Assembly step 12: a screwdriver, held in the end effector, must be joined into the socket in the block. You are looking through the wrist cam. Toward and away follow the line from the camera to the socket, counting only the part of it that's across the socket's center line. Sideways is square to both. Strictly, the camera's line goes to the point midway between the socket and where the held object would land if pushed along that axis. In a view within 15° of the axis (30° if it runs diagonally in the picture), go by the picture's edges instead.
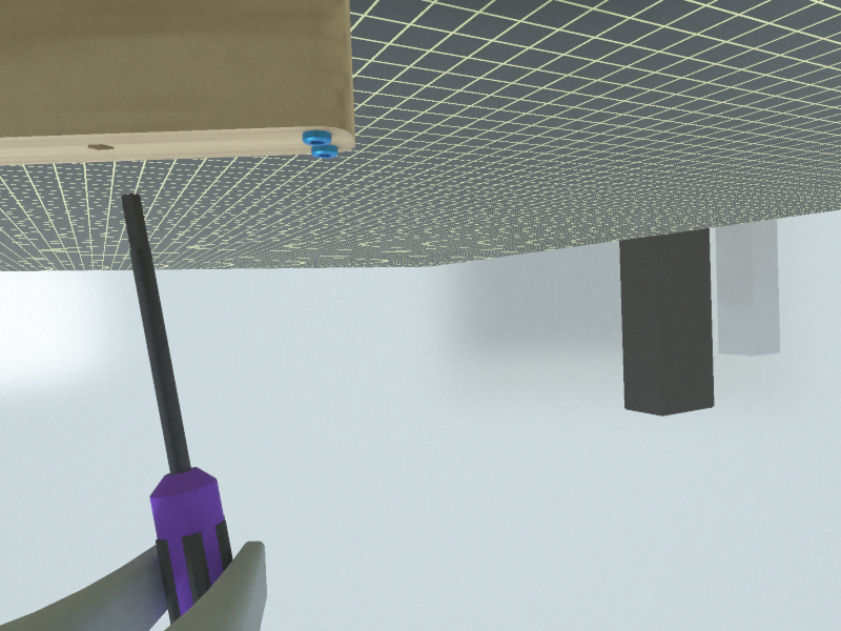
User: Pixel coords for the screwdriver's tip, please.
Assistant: (130, 195)

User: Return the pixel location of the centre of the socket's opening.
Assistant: (101, 147)

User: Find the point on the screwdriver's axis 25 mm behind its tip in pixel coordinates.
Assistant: (155, 331)

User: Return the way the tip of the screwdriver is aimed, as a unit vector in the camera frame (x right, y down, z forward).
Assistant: [-0.19, -0.98, 0.03]

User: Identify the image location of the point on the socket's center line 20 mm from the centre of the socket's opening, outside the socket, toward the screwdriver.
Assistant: (107, 268)

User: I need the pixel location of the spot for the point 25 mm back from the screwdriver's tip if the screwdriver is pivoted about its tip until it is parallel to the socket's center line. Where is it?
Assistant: (137, 333)

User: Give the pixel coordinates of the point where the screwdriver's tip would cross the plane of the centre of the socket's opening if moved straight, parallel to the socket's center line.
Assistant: (128, 160)

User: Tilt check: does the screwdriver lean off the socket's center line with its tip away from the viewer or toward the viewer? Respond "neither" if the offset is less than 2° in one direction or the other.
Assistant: away

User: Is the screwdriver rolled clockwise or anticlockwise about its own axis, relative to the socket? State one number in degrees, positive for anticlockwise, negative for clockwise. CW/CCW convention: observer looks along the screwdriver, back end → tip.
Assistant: 1.9

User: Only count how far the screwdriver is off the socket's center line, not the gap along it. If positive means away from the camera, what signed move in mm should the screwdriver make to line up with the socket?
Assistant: -8.6 mm

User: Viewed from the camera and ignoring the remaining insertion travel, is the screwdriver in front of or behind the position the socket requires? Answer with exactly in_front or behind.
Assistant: behind

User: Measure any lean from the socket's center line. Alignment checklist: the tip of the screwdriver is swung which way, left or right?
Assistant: left

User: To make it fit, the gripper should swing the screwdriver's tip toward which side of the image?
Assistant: Right

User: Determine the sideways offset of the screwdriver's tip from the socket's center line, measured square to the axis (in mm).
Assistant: 9.6
